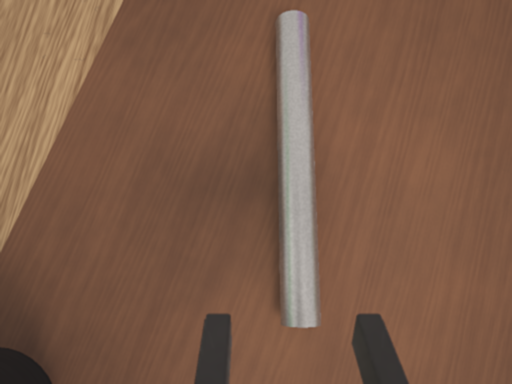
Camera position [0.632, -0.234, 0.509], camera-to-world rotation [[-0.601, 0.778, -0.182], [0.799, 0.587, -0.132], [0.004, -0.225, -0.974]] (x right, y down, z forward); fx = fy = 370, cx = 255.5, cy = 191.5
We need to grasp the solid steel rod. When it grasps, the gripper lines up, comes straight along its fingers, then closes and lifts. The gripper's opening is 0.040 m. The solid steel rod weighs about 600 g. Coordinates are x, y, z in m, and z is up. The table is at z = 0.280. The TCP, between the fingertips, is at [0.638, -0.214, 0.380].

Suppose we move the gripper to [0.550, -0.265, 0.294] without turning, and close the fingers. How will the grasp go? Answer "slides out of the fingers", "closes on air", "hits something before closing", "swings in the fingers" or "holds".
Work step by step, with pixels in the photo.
Open fingertips: [262, 138] and [326, 138]
Their height above the table: 0.014 m
Way in: clear.
The fingers overlap it by 0.016 m from their tips.
Width at the pads: 0.022 m
Once gripped, the pads press on it head-on.
Weight: about 600 g
Center of mass: [296, 159]
The pads can hold that.
Answer: holds
